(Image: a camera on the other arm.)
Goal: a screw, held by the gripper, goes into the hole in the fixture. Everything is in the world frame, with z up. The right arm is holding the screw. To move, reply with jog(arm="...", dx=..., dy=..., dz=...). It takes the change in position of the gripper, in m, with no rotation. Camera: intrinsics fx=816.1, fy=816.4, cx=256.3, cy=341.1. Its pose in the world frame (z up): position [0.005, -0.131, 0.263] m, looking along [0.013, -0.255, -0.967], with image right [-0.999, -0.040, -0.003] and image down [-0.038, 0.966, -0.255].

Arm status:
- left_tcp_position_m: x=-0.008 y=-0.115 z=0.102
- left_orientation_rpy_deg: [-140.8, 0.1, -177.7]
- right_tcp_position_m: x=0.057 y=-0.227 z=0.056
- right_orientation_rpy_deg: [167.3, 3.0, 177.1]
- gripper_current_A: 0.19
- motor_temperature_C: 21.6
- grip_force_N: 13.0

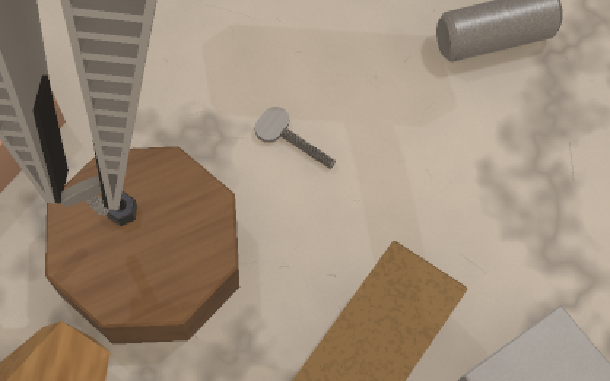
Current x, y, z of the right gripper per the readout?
x=0.057 y=-0.227 z=0.056
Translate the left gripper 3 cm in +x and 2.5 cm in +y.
jog(arm="left", dx=0.030, dy=0.025, dz=0.000)
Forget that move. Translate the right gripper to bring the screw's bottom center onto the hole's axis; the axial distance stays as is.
jog(arm="right", dx=-0.003, dy=-0.008, dz=0.000)
